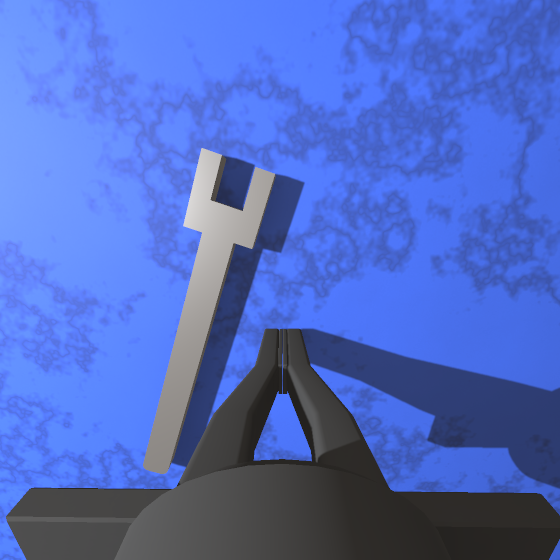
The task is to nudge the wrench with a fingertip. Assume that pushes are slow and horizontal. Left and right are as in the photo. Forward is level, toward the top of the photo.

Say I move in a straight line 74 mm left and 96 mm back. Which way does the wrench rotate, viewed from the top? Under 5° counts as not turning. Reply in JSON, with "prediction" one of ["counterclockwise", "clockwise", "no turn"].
{"prediction": "no turn"}
